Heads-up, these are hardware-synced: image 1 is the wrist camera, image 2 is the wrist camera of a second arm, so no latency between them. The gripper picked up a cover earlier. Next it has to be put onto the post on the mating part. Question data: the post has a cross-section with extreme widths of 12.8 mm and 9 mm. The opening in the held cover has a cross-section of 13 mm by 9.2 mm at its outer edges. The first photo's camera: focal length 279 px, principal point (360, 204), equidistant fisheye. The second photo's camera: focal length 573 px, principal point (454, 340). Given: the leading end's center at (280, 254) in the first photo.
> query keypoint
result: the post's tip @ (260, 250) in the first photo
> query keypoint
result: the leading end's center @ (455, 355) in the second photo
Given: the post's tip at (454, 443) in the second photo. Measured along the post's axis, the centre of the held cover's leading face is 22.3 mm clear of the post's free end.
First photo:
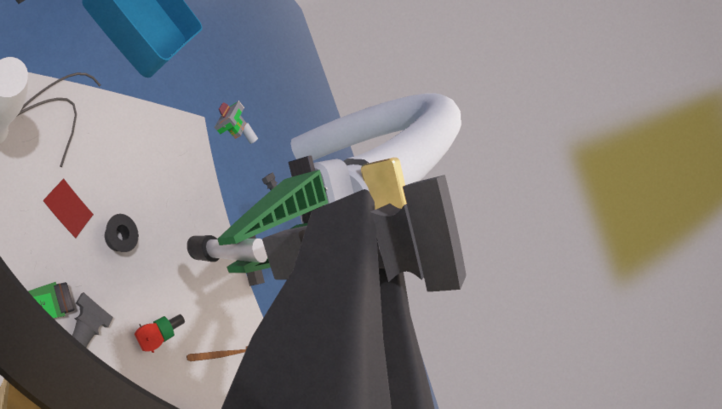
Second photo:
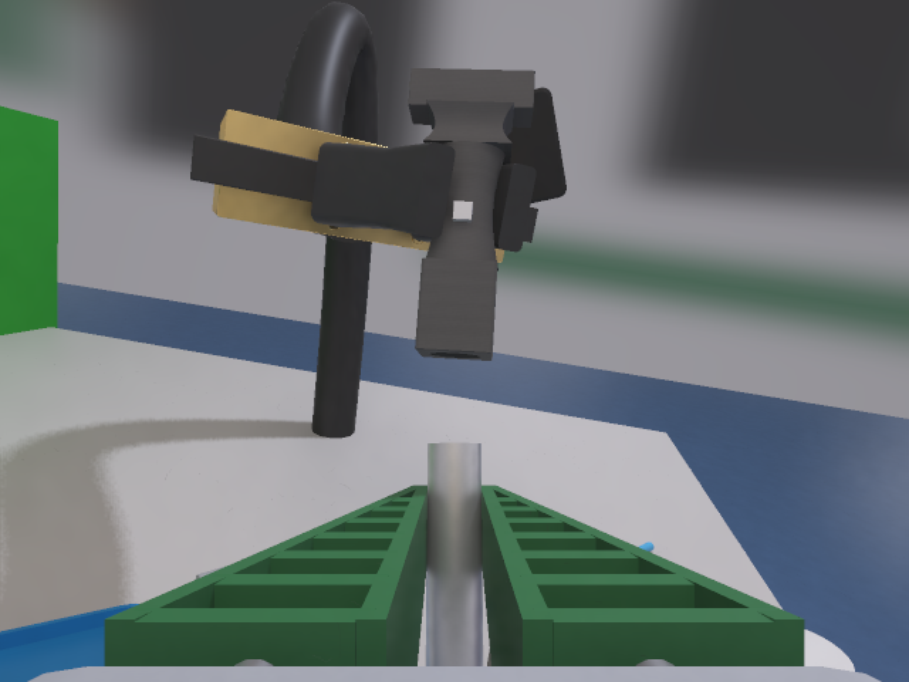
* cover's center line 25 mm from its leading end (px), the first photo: (321, 249)
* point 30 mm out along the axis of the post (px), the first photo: (298, 251)
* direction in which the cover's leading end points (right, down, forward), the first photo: [-0.83, 0.19, 0.53]
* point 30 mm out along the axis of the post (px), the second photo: (454, 322)
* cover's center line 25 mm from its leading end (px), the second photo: (461, 260)
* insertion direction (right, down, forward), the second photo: [0.00, 0.98, -0.21]
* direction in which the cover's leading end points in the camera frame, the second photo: [-0.07, 0.99, -0.15]
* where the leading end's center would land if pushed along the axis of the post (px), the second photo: (455, 444)
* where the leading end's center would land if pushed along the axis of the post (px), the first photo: (253, 253)
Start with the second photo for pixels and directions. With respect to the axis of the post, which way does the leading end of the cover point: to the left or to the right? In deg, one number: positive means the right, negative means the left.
-3.8
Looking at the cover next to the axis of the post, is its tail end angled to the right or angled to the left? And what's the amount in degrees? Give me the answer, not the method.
3.8° right
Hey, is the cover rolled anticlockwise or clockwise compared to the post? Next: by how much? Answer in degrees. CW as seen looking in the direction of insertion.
3.3° clockwise
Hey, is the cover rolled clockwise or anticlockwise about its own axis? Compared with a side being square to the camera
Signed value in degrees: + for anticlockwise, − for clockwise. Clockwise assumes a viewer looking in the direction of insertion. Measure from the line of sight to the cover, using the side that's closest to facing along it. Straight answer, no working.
-3.8
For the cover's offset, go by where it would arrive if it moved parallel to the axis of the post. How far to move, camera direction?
4 mm toward the camera.
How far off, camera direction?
4 mm too far from the camera.
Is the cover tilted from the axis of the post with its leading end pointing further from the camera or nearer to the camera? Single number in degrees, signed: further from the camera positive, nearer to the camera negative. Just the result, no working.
3.5
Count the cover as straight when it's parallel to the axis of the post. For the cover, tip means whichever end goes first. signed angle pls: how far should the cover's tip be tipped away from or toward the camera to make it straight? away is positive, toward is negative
-3.5°
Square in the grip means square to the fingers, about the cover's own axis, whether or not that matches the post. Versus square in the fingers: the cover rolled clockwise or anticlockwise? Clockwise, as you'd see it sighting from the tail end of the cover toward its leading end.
clockwise
